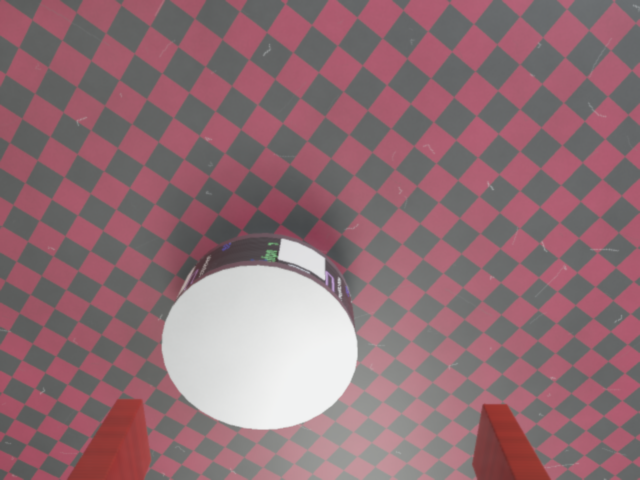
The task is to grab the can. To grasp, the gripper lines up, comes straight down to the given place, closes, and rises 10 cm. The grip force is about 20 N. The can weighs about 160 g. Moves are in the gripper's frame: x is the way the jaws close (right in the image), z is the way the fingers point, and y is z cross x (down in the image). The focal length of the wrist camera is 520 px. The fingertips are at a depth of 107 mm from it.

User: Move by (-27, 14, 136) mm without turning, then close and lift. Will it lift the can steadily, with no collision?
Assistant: No.

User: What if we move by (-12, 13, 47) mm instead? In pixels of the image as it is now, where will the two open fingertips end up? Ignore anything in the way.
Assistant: (159, 349) and (386, 352)

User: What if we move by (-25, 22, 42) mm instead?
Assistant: (113, 384) and (342, 387)

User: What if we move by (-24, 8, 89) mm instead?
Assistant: (158, 271) and (343, 273)
